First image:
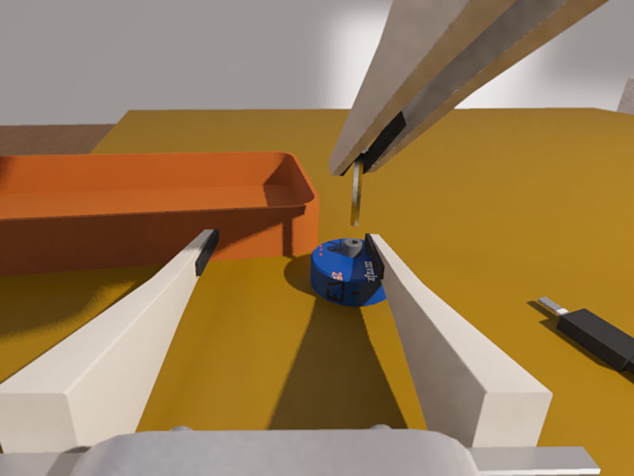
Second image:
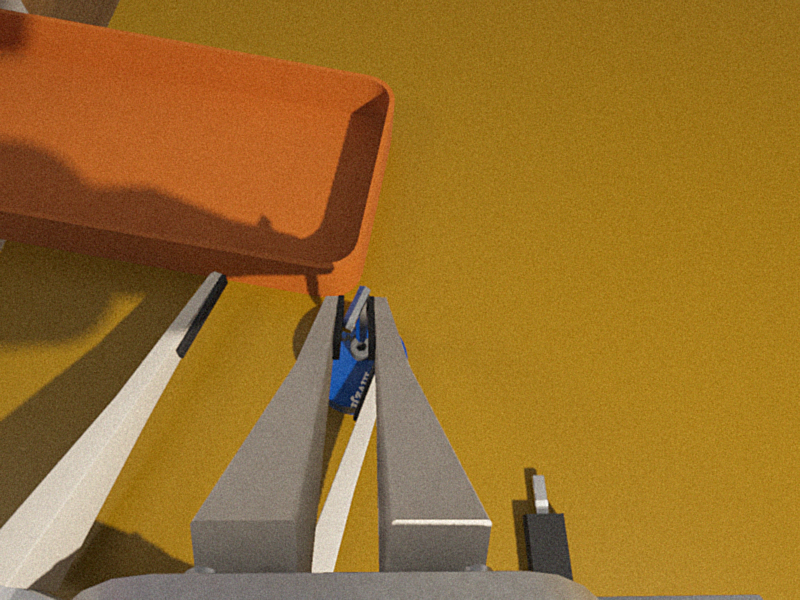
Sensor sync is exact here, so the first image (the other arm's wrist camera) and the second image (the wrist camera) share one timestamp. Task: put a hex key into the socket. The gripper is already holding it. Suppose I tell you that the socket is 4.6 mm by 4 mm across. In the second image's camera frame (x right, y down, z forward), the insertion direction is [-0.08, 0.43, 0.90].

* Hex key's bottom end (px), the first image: (354, 224)
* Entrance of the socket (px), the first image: (352, 241)
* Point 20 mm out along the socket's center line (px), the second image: (361, 327)
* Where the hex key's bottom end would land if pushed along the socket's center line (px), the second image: (361, 346)
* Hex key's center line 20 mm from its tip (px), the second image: (362, 317)
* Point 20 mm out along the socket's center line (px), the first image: (356, 201)
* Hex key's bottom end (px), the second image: (361, 338)
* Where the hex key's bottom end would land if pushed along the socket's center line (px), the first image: (352, 241)
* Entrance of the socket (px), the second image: (361, 345)

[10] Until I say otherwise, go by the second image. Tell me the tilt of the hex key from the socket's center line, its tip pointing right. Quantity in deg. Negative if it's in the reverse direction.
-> 0
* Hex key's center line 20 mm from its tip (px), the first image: (357, 183)

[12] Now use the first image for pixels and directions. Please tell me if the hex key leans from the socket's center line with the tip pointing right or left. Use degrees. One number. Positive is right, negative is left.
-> 0

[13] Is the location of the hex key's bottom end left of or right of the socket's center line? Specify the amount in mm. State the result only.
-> Right, 0.1 mm
